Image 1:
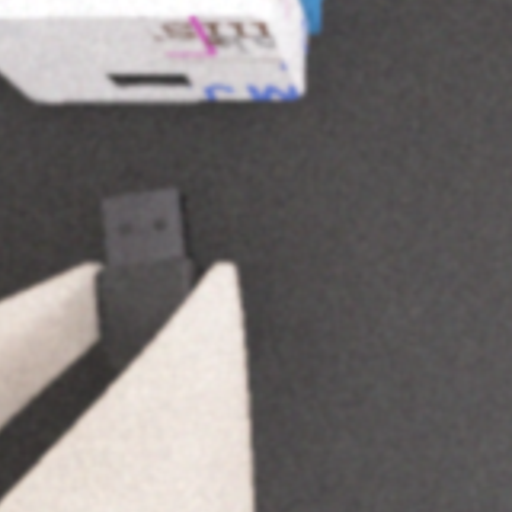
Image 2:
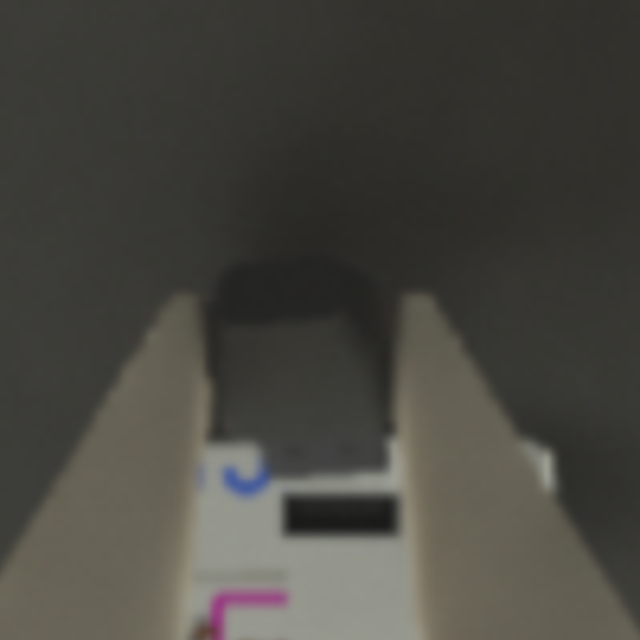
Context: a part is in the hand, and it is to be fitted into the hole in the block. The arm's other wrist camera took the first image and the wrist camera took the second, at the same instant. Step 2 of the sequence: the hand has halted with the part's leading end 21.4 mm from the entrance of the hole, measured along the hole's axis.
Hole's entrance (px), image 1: (149, 79)
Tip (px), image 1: (143, 196)
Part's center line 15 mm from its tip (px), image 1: (152, 287)
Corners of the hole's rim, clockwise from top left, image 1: (108, 74), (182, 73), (190, 84), (118, 85)
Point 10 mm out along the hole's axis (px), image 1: (147, 137)
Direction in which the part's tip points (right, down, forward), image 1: [-0.15, -0.97, 0.17]
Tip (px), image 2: (328, 458)
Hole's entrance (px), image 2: (340, 514)
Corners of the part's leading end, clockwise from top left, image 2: (269, 442), (388, 433), (389, 474), (268, 482)
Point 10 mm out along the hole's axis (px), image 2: (341, 471)
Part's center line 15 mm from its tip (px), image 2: (306, 380)
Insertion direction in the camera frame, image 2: [0.01, 0.55, 0.84]
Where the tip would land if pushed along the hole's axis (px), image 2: (328, 553)
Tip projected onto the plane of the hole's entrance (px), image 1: (149, 68)
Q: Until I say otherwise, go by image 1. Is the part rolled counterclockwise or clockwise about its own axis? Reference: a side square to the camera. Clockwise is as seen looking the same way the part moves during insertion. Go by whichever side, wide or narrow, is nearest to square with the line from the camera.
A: Counterclockwise
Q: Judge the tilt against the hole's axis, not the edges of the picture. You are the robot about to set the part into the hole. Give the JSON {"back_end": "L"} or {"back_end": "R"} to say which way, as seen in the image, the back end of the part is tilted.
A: {"back_end": "R"}
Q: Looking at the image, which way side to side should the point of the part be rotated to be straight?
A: Right
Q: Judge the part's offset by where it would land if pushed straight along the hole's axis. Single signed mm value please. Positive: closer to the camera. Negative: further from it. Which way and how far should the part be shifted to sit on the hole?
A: -4.9
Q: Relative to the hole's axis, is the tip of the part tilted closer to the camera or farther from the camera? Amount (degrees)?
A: 2.7° farther
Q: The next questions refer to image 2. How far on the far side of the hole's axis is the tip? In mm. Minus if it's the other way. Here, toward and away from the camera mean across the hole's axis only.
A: -4.7
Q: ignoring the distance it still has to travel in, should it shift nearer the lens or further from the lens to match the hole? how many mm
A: further from the lens, 4.7 mm
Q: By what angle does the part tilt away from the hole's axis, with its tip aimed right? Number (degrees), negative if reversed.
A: 7.8
